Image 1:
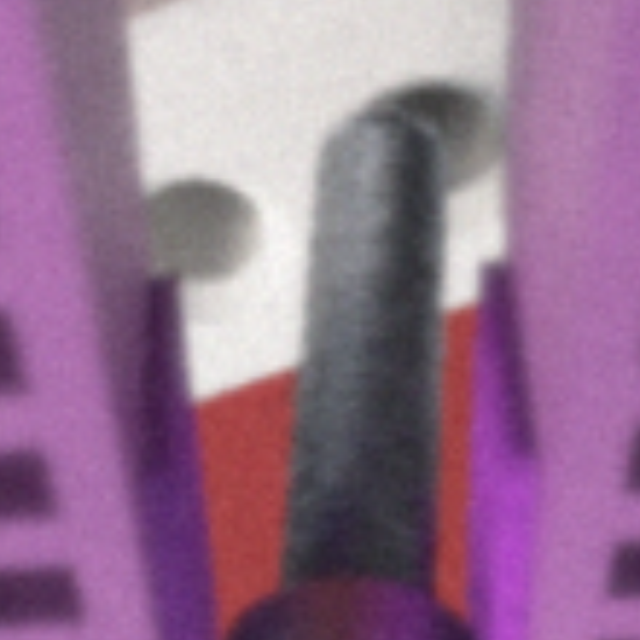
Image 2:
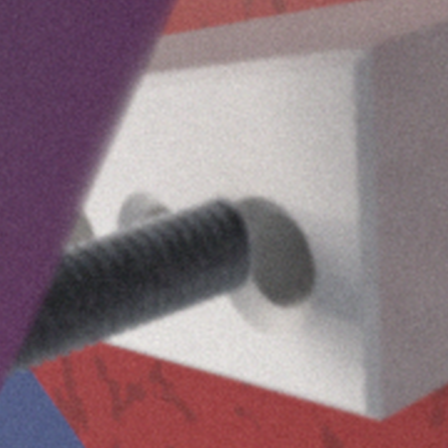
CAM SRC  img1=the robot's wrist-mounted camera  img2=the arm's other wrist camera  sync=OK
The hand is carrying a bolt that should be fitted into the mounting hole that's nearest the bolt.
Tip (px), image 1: (383,159)
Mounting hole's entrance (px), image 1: (435,161)
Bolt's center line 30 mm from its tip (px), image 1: (360,545)
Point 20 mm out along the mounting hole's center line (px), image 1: (461,394)
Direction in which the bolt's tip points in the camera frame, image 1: [0.03, -0.79, 0.62]
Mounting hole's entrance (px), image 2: (264,269)
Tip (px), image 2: (229,242)
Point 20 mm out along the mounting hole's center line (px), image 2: (74,354)
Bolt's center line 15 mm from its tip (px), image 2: (78,297)
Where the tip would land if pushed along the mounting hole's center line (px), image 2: (241,237)
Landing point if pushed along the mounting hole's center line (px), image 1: (382,144)
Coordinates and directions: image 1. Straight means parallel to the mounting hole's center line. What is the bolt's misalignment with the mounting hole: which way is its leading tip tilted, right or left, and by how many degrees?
Right, 5 degrees
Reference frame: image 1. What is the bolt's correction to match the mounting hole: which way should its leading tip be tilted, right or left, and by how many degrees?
Left, 5 degrees
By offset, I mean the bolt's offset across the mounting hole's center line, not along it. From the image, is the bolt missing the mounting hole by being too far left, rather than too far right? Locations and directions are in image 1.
Yes
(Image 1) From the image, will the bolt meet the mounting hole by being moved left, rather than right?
No
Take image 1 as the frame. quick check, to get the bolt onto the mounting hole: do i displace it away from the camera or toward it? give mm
away from the camera, 1.6 mm
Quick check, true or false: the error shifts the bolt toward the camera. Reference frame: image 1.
True
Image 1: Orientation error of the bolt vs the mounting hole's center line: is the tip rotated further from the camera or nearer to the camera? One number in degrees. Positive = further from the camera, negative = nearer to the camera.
-1
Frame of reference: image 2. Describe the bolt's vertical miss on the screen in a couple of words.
Too far up
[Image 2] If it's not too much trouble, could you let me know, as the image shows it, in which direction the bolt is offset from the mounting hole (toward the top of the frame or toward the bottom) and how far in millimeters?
Toward the top of the frame, 3.1 mm
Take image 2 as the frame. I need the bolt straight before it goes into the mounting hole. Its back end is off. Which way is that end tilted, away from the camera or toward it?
Away from the camera.
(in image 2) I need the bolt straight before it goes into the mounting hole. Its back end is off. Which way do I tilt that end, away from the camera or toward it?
Toward the camera.
